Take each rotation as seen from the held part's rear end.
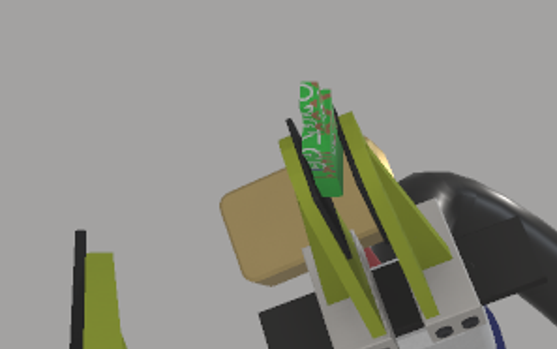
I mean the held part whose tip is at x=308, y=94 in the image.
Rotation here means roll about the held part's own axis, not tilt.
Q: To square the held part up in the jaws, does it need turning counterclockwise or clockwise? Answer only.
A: clockwise
